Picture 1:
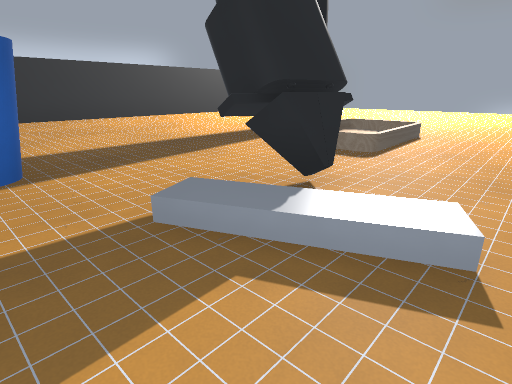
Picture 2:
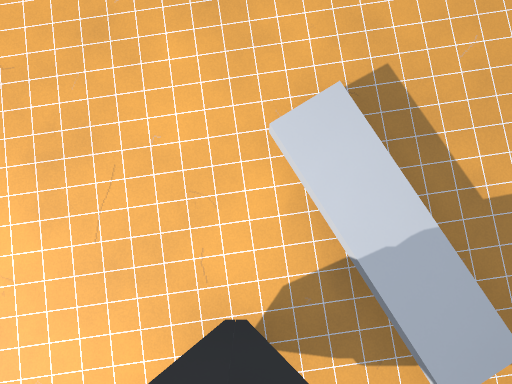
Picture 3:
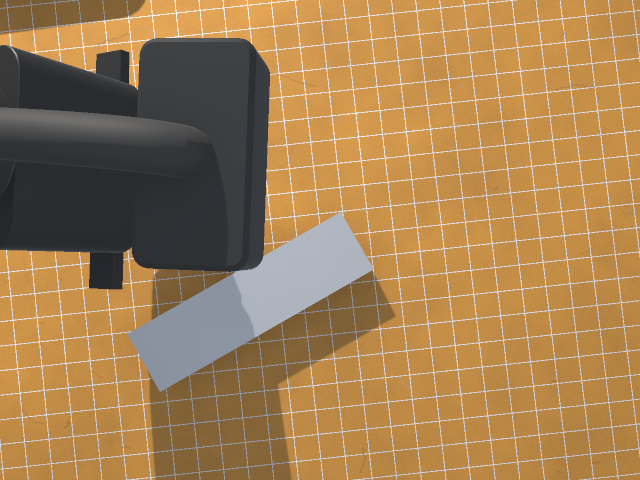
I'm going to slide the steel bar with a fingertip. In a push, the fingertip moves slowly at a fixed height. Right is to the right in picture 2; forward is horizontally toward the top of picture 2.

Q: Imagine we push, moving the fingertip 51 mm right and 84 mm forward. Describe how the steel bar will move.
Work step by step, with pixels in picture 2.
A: The push goes from (236, 336) to (364, 121).
In picture 2, it goes mostly up.
The center of mass is at (386, 233).
The push's line passes left of the center of mass.
Pushing up, left of the center of mass, turns it clockwise.
Answer: It slides, and turns clockwise by about 30° (seen from above).
